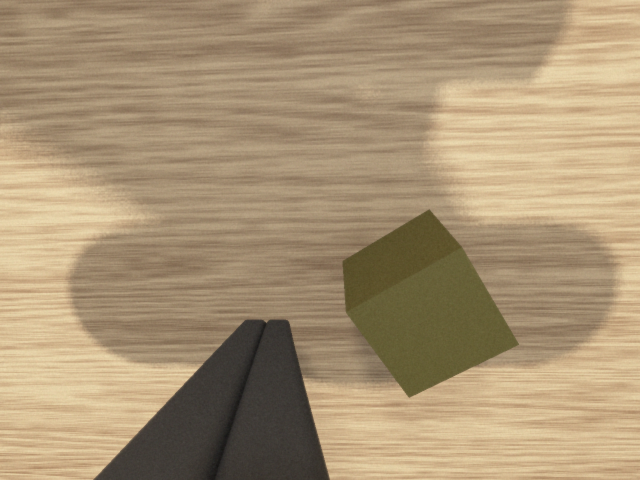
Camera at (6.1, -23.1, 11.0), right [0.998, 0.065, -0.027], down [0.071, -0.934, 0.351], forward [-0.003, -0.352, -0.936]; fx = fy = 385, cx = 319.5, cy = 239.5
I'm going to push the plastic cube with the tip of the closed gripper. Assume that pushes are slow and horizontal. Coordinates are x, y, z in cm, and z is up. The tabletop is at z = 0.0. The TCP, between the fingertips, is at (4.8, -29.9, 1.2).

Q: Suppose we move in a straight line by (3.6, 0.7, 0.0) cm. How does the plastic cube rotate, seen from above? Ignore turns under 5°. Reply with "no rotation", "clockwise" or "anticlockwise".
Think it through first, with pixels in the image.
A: The push goes from (268, 333) to (392, 323).
In the image, it goes mostly right.
The center of mass is at (419, 297). Projected to the push's height, it's at (417, 292).
The push's line passes below the center of mass.
Pushing right, below the center of mass, turns it counterclockwise.
Answer: anticlockwise

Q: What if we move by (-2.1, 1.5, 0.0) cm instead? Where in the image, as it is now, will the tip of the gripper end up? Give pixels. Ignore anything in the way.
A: (197, 284)

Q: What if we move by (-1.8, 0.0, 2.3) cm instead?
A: (181, 382)

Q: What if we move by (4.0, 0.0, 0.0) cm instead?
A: (403, 343)
